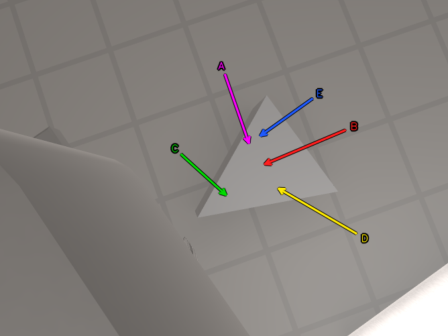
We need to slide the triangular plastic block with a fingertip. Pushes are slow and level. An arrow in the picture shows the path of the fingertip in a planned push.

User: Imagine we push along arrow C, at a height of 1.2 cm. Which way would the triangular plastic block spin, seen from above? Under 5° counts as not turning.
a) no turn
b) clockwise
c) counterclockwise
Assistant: c
